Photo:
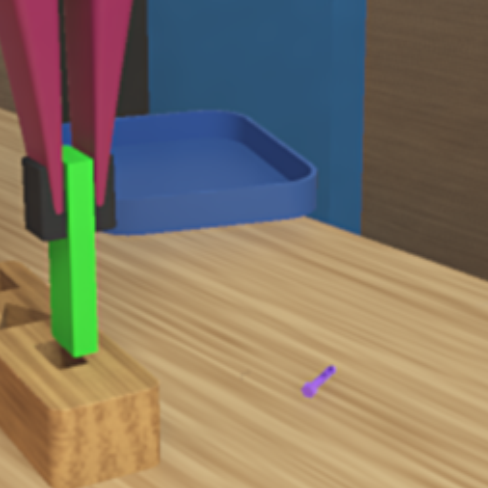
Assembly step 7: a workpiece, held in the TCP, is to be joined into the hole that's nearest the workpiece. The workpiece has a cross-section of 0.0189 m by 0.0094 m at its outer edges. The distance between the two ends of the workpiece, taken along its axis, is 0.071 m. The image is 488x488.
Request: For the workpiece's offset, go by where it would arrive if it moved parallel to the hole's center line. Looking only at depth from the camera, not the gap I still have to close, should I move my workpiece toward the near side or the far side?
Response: Toward the near side.
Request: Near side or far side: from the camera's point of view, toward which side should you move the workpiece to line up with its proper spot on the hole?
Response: Near side
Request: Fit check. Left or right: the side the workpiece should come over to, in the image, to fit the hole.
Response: Left
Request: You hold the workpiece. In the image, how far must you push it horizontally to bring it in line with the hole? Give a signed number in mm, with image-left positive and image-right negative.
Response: +5 mm
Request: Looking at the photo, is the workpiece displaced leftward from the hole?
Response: No
